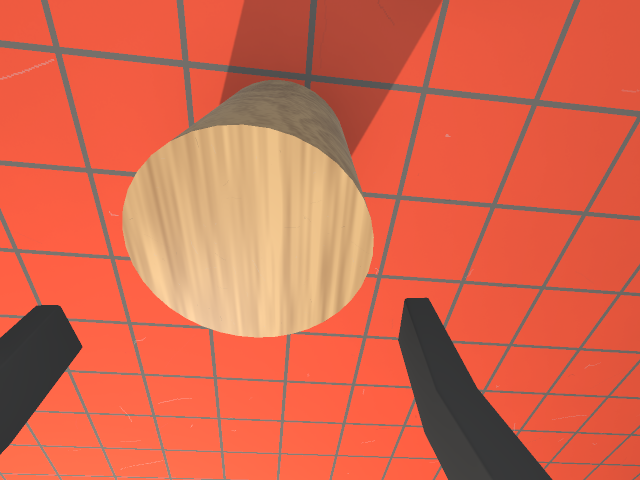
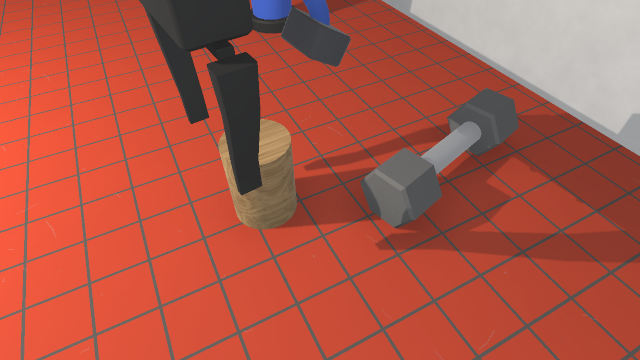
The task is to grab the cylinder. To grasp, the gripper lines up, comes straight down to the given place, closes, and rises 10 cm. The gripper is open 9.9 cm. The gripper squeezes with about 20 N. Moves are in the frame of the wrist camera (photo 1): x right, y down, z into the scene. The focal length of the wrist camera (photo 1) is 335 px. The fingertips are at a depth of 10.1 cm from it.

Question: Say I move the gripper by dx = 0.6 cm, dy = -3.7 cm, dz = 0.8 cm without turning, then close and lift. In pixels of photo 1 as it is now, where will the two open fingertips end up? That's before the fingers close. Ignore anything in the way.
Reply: [109, 207] and [414, 202]

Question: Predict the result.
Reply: It's held firmly, and lifts cleanly.

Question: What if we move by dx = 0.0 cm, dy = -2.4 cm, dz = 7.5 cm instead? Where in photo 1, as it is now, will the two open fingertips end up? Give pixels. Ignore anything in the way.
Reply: [178, 244] and [366, 241]

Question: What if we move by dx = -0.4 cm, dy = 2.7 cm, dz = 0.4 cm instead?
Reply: [69, 410] and [385, 403]

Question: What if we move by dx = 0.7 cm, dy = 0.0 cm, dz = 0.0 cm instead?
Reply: [95, 327] and [424, 320]

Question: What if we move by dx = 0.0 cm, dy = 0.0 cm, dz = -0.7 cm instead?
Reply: [54, 333] and [406, 326]

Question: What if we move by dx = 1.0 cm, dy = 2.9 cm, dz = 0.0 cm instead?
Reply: [106, 423] and [434, 415]

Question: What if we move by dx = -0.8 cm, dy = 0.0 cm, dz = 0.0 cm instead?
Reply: [44, 327] and [373, 320]

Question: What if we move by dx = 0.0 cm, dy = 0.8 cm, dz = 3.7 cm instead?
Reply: [138, 324] and [379, 319]

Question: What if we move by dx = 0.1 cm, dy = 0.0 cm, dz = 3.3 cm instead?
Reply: [135, 306] and [383, 301]
